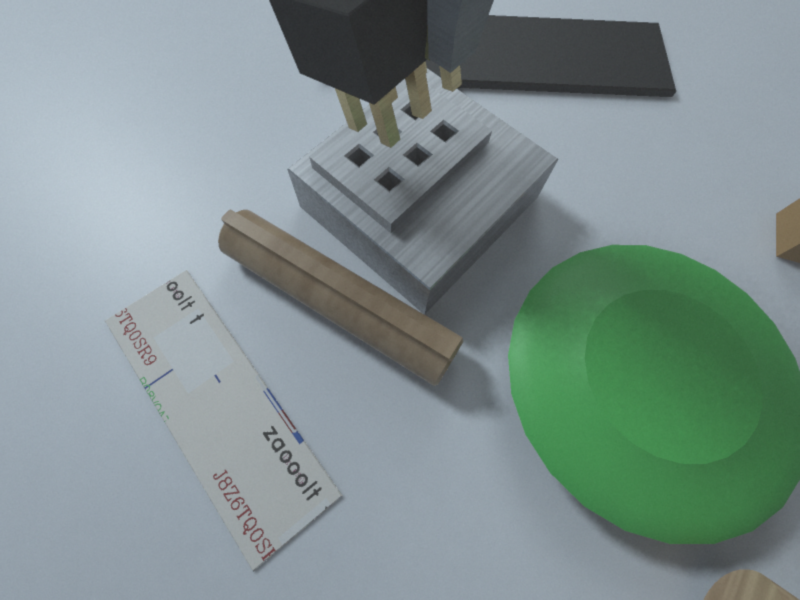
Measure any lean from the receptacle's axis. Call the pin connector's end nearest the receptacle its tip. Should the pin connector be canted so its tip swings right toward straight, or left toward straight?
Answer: Left
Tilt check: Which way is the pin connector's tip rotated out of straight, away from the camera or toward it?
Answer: The tip is rotated 9° toward the camera.
